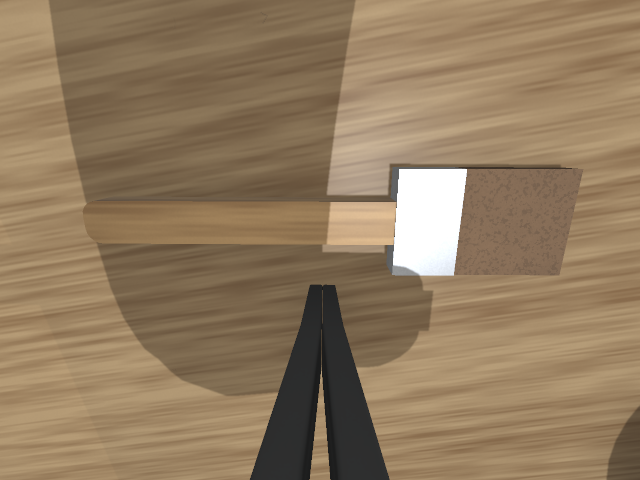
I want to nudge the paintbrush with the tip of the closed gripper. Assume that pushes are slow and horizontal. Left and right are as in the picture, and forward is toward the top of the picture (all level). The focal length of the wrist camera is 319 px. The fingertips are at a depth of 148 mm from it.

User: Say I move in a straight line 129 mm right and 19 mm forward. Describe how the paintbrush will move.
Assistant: It slides along with almost no turn.
